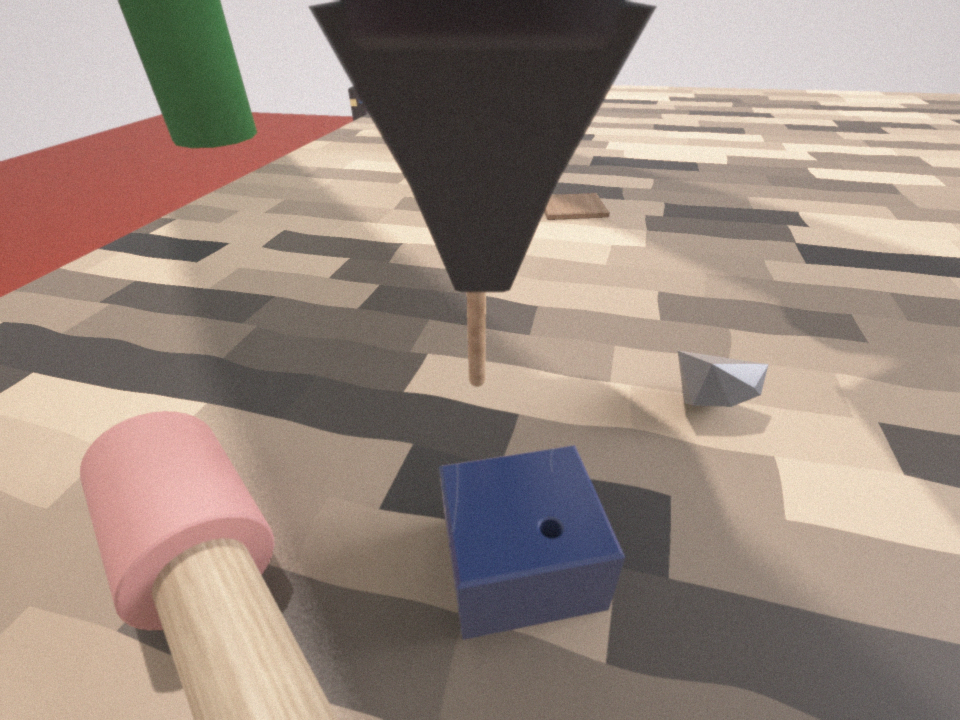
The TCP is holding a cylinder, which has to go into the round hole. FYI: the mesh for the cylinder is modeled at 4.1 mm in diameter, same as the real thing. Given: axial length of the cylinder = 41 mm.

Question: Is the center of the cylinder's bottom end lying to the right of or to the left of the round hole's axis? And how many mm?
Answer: left, 17 mm
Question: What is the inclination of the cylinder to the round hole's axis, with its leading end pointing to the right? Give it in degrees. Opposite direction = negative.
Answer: -1
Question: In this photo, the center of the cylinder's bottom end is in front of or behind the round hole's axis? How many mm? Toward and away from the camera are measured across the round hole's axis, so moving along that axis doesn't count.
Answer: behind, 35 mm
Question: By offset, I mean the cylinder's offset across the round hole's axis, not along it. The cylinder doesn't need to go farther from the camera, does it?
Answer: No, it doesn't.
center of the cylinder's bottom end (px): x=477, y=384
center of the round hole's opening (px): x=550, y=527
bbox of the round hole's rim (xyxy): [539, 517, 561, 537]
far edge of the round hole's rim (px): x=550, y=517
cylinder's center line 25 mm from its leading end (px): x=476, y=296
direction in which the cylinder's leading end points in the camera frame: [0.00, 0.78, 0.63]
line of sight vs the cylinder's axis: 49°
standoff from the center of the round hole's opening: 6 mm
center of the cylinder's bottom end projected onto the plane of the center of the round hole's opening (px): x=477, y=402
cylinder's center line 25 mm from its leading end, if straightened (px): x=473, y=296
